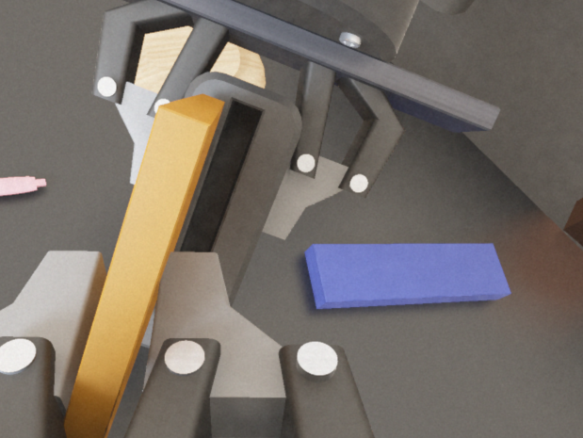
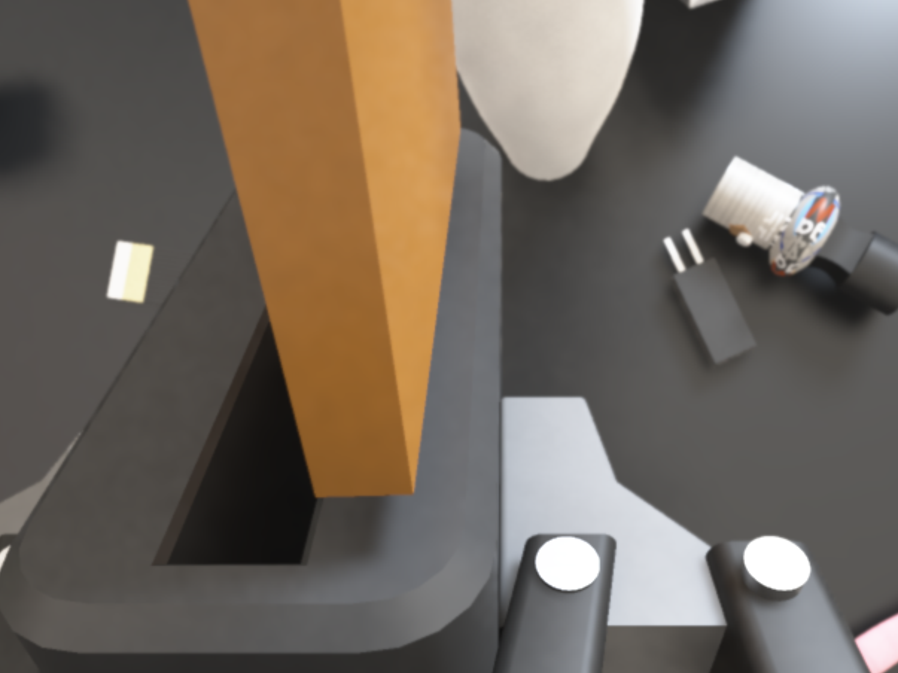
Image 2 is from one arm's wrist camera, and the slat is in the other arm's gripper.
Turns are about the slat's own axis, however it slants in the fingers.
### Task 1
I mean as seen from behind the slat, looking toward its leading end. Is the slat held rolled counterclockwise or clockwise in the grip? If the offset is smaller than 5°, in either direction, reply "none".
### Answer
clockwise
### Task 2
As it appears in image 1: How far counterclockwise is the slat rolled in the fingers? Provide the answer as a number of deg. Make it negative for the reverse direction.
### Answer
-20
